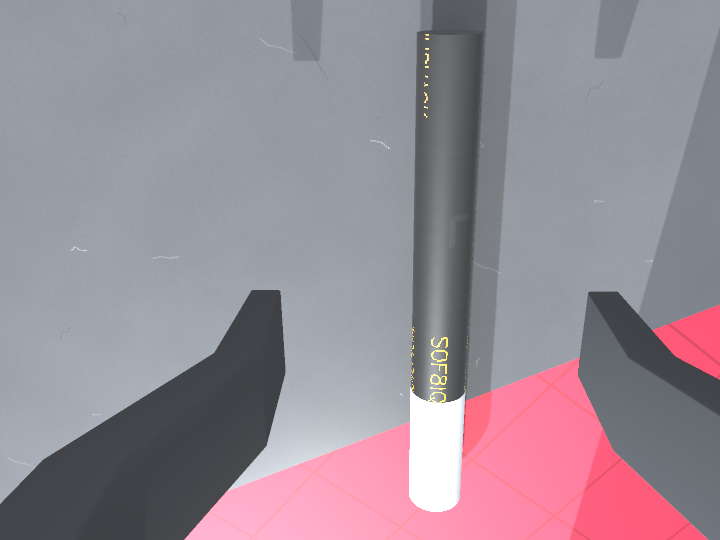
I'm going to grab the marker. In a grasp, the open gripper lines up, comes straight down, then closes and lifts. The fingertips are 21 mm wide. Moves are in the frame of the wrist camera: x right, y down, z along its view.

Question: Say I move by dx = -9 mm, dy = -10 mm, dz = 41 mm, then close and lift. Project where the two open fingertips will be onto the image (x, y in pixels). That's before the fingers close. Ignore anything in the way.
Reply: (266, 286) and (501, 287)

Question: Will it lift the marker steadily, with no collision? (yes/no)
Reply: yes

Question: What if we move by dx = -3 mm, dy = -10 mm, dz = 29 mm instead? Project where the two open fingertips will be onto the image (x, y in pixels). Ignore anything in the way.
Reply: (282, 286) and (534, 287)

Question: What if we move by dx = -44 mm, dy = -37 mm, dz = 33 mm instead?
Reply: (136, 188) and (380, 187)

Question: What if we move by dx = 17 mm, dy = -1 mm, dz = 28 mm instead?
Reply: (358, 321) and (613, 322)
